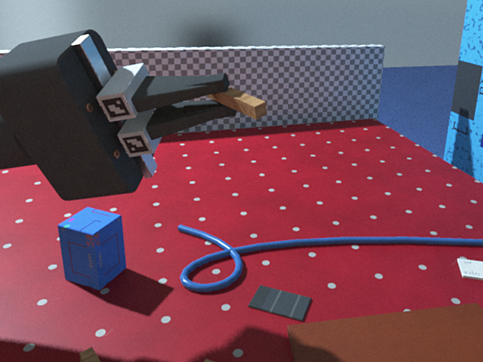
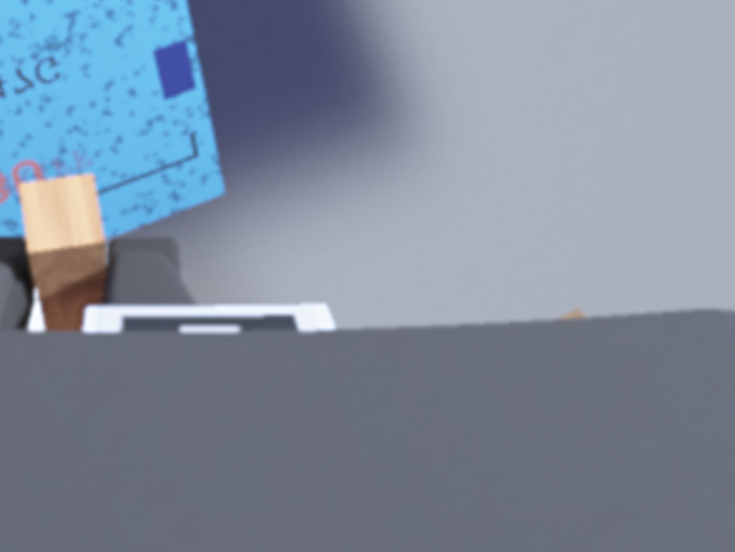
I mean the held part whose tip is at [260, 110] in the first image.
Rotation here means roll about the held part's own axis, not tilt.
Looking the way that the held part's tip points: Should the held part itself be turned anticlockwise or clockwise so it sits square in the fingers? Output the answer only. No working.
clockwise

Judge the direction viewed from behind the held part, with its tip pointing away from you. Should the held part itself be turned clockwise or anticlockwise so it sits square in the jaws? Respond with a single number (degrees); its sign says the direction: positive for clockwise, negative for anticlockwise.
10

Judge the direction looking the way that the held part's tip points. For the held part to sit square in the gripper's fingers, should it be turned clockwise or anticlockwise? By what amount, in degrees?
clockwise, 10 degrees

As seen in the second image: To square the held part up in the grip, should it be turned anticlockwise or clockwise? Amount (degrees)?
clockwise, 10 degrees
